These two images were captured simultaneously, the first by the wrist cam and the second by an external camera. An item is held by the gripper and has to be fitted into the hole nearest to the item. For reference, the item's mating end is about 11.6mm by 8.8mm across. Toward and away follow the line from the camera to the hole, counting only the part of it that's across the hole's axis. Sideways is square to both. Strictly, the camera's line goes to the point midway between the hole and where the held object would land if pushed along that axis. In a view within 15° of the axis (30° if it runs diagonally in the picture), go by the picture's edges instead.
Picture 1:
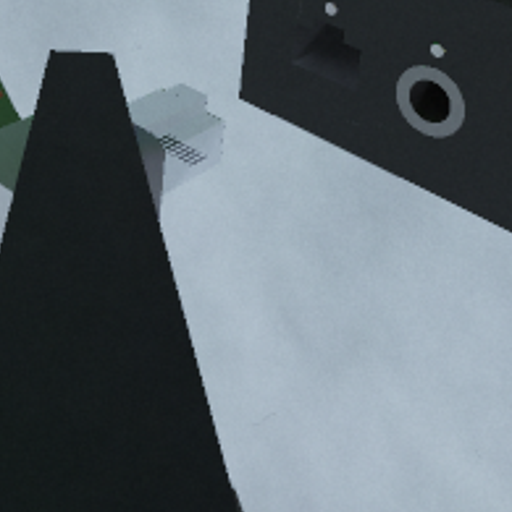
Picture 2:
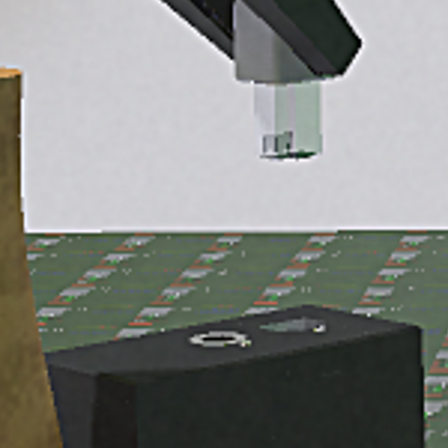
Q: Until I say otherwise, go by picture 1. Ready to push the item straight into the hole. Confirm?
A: Yes. It's lined up and straight, so push it straight in.

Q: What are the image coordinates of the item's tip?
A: x=191, y=123

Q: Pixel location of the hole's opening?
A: x=325, y=56

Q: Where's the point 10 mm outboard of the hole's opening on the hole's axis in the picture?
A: x=289, y=74

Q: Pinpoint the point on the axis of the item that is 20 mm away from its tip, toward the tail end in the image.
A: x=90, y=174

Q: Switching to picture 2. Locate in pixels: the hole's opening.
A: x=293, y=324

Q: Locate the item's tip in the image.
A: x=288, y=155

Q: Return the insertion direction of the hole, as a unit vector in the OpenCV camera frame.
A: [0.03, 1.00, 0.07]

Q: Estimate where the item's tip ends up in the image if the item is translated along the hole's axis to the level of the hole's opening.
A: x=294, y=324

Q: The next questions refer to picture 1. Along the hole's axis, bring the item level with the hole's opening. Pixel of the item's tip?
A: x=324, y=55
